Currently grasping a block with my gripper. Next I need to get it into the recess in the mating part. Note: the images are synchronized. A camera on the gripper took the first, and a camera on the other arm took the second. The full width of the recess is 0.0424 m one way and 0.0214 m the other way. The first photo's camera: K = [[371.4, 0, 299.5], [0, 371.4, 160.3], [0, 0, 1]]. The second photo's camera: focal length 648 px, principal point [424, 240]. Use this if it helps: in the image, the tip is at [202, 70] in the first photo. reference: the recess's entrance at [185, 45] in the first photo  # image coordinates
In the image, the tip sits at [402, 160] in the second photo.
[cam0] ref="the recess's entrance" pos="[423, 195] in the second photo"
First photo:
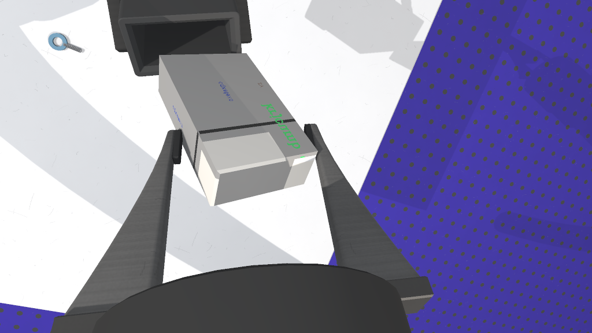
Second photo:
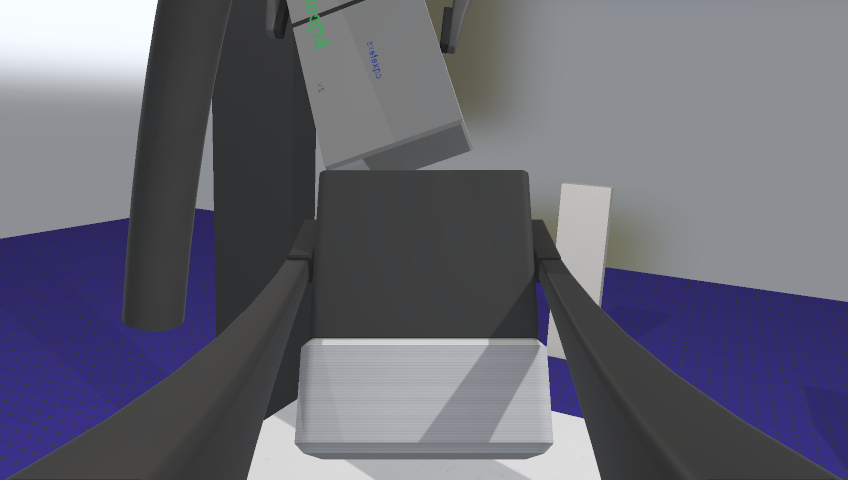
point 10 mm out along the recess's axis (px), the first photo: [186, 58]
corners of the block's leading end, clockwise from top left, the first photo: [160, 55], [243, 53], [237, 83], [160, 88]
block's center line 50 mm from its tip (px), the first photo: [246, 144]
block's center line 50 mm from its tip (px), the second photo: [363, 20]
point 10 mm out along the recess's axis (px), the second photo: [423, 162]
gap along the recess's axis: 0.013 m
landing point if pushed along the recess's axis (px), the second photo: [401, 203]
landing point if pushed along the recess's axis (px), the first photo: [200, 53]

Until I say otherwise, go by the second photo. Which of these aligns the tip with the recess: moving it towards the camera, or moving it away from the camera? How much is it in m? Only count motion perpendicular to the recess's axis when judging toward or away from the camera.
towards, 0.005 m

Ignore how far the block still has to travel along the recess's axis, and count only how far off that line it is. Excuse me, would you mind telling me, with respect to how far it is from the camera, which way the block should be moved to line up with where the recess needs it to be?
Nearer the camera

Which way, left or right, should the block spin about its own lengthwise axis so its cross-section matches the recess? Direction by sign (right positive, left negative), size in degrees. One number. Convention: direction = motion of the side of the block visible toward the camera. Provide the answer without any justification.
+13

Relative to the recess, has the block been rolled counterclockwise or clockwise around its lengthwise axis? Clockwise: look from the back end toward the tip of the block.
clockwise

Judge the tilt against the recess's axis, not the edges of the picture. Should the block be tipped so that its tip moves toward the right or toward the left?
Its tip should move toward the left.

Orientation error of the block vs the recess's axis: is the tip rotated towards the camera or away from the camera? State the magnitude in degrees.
0 degrees

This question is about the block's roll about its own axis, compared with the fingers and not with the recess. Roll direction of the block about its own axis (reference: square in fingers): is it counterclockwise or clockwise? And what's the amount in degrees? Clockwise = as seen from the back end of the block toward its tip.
clockwise, 13 degrees
